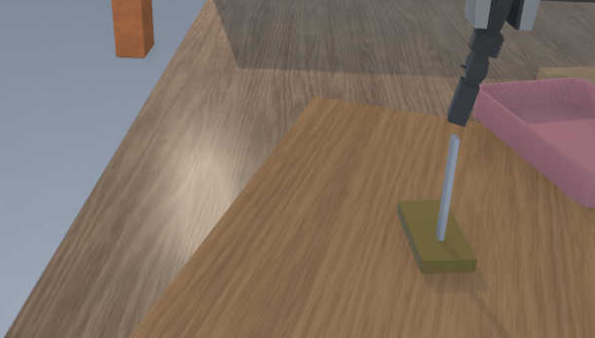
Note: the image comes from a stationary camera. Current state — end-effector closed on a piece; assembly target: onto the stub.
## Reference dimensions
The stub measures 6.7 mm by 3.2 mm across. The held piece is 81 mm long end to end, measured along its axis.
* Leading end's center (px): (455, 119)
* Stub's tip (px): (455, 137)
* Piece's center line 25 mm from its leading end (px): (471, 79)
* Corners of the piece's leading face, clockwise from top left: (446, 112), (463, 117), (465, 127), (447, 122)
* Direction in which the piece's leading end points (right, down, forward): [-0.24, 0.88, 0.40]
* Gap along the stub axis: 13 mm
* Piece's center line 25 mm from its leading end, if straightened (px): (462, 78)
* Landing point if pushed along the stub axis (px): (452, 140)
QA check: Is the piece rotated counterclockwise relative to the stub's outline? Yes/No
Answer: No
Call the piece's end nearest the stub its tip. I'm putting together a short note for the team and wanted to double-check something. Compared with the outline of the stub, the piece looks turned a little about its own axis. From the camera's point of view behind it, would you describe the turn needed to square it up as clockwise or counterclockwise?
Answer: Counterclockwise
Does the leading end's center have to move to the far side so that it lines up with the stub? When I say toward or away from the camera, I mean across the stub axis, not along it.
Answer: Yes
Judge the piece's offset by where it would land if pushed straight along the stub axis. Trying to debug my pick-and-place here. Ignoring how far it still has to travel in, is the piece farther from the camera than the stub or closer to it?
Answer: Closer
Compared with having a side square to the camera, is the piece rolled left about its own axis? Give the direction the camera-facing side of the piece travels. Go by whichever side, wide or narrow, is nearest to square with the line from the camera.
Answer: No
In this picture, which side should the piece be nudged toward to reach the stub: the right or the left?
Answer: It should be nudged toward the right.
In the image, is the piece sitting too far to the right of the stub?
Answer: No
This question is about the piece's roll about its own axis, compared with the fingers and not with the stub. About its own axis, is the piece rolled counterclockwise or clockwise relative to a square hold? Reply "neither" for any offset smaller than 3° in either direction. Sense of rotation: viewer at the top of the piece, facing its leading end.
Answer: Clockwise
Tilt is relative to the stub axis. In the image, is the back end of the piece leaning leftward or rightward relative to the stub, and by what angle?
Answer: Rightward, 11.4°
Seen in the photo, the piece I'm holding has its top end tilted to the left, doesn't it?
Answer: No
